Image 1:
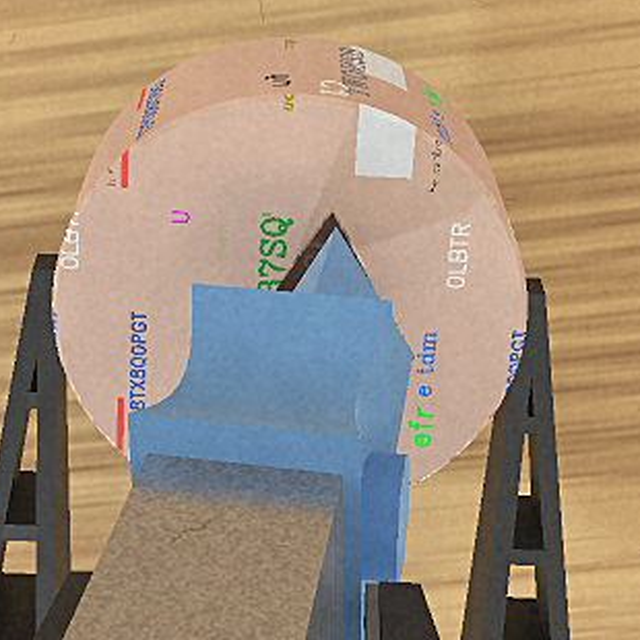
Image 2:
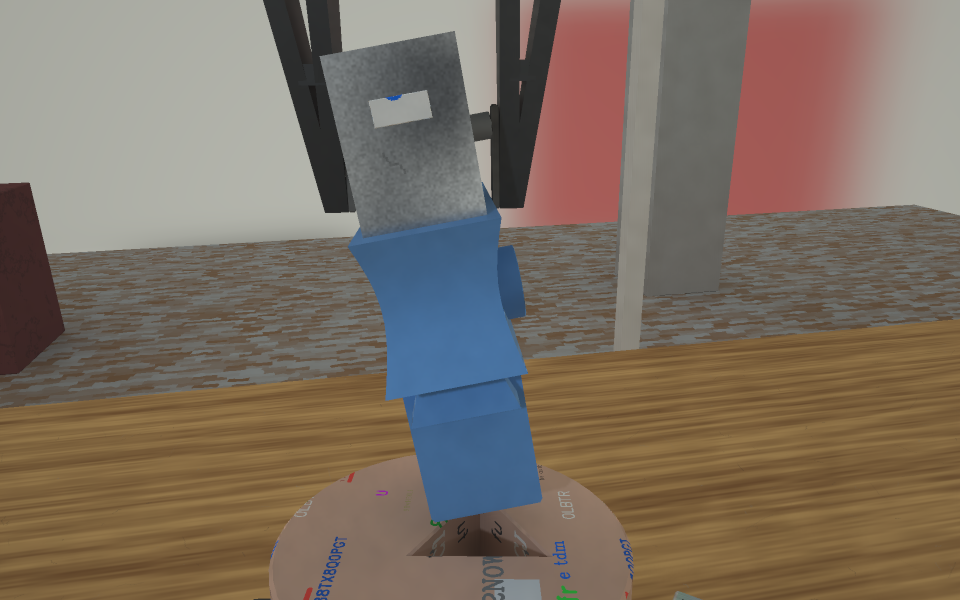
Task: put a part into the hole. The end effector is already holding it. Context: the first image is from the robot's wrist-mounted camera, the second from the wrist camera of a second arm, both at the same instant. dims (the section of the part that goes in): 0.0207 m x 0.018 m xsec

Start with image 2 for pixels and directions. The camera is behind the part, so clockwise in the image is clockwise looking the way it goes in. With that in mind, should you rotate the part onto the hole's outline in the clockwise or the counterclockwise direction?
Rotate it in the clockwise direction.

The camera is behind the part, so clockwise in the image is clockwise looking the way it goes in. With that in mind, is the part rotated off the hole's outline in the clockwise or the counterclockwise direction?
It's rotated off in the counterclockwise direction.

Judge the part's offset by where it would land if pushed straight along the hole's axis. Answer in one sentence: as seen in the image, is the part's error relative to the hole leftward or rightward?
Its error is rightward.

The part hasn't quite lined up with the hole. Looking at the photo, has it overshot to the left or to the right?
It has overshot to the right.

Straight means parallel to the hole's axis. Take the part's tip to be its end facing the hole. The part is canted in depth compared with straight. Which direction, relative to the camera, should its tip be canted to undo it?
Toward the camera

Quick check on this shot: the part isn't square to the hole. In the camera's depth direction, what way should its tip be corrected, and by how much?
Toward the camera, 2°

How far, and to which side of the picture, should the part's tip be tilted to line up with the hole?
10° to the left

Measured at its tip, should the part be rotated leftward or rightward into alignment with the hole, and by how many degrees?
Leftward, 10°

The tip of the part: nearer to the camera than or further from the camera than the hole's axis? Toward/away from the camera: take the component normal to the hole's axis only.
Further
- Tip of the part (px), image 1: (337, 304)
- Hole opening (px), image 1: (325, 307)
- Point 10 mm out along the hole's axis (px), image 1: (327, 345)
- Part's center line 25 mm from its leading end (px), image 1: (304, 414)
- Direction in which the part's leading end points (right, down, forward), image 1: [0.19, -0.32, 0.93]
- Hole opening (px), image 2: (479, 530)
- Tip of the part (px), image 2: (485, 494)
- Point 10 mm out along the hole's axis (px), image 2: (479, 483)
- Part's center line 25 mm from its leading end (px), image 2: (461, 377)
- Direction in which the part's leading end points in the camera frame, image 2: [0.18, 0.94, 0.30]
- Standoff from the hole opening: 5.5 mm
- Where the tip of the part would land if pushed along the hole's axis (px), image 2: (485, 519)
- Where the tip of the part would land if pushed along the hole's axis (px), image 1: (335, 284)
